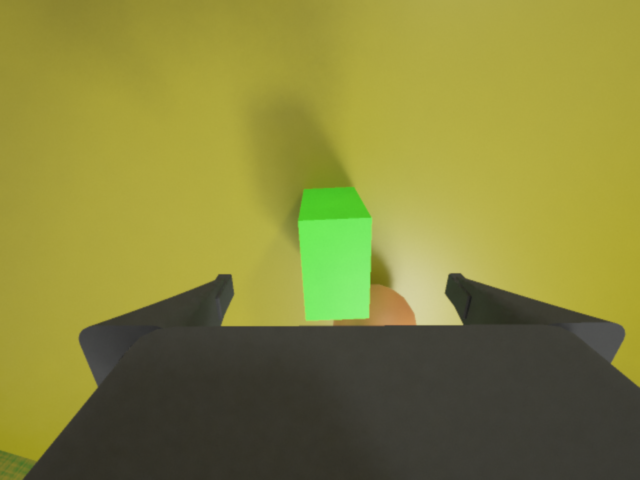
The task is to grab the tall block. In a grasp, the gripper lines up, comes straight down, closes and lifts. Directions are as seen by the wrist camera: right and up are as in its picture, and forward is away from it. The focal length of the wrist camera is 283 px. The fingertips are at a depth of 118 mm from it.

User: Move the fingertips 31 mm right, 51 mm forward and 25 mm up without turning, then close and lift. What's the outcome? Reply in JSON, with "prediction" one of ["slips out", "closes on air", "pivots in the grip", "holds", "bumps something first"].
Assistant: {"prediction": "bumps something first"}
